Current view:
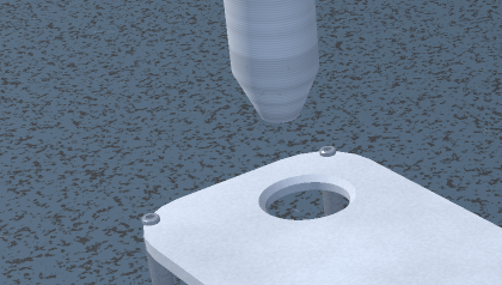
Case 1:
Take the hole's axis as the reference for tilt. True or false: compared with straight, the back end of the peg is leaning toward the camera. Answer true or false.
true
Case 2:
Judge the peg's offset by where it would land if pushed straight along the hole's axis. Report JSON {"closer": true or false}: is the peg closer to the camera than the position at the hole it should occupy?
{"closer": false}
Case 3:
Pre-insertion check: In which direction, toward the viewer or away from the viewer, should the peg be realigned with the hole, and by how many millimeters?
Toward the viewer, 6.7 mm
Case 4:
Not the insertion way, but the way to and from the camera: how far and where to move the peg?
6.7 mm closer to the camera
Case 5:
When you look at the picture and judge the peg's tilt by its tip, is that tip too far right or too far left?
The tip is too far left.
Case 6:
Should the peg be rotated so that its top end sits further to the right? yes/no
no
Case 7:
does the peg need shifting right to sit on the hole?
yes
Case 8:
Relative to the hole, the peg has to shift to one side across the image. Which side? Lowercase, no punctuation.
right
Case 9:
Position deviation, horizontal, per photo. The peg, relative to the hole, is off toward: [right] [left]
Left
